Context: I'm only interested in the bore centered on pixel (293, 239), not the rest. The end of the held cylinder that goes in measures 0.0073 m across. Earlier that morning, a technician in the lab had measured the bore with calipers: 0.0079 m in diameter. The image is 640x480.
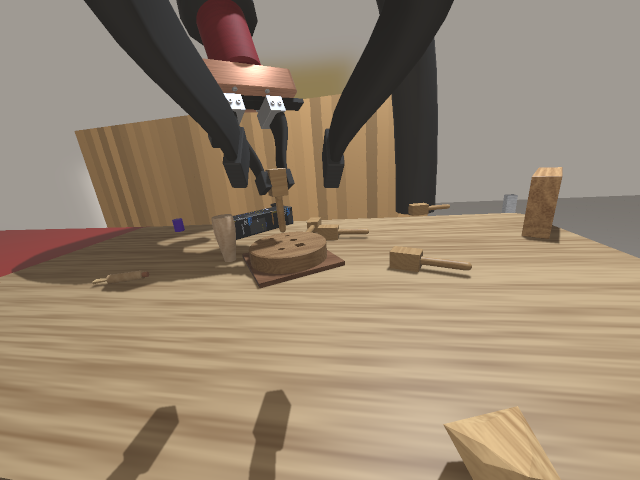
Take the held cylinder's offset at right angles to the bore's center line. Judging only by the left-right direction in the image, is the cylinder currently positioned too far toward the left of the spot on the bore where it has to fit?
Yes
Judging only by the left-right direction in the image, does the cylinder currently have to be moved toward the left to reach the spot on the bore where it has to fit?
No
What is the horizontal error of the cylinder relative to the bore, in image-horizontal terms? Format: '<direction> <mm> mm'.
left 9.7 mm
